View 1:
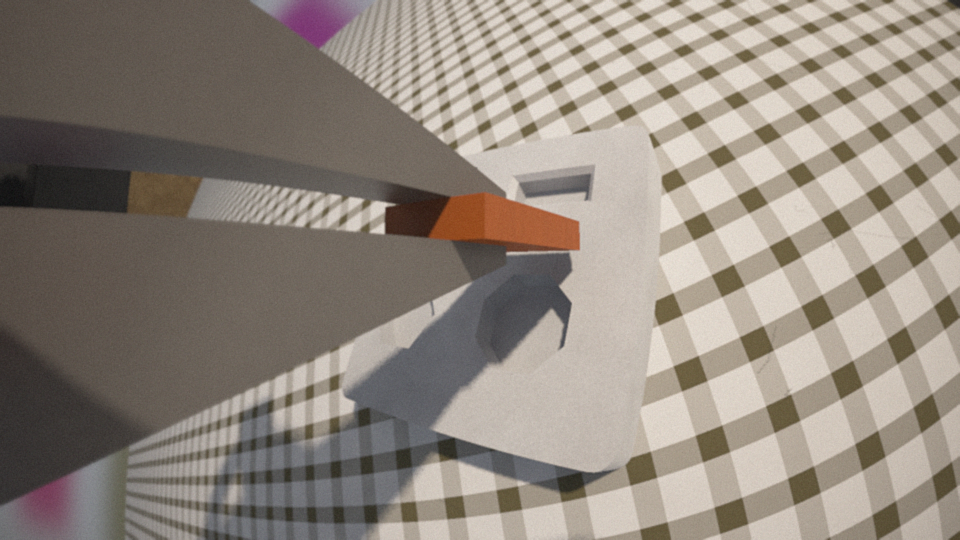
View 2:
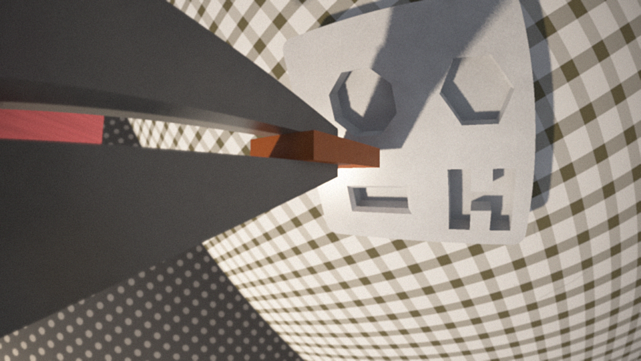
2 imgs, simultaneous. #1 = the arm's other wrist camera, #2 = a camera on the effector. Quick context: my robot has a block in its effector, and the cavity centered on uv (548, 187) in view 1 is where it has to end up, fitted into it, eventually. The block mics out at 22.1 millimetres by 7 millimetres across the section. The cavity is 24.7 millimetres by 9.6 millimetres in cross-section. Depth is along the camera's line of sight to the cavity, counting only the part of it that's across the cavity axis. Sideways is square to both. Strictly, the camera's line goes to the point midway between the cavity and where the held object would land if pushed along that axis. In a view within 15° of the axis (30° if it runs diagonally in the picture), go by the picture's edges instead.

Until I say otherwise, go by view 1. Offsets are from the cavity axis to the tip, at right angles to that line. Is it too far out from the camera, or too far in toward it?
Too far in toward the camera, 19 mm.

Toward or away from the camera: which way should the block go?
Away from the camera

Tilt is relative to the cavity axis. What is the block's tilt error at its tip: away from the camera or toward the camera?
The tip is off by 20° away from the camera.

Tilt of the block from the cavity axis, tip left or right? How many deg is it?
15° right

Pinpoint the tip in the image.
[538, 237]

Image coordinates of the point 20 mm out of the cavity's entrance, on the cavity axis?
[516, 144]

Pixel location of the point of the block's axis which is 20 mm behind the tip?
[496, 230]

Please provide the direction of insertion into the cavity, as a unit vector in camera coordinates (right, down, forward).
[0.54, 0.41, 0.73]

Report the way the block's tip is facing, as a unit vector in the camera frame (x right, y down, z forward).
[0.57, 0.00, 0.82]

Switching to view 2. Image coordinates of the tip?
[352, 159]

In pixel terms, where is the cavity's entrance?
[378, 199]

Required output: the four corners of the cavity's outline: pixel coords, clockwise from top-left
[351, 189], [405, 189], [407, 210], [354, 208]

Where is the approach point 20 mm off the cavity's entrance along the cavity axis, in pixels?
[361, 225]

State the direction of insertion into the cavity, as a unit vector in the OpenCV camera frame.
[0.50, -0.41, 0.76]

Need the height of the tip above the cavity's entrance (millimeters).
8

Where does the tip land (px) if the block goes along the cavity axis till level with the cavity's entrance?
[360, 152]

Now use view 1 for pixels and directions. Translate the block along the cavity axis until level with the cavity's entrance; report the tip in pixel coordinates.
[550, 251]
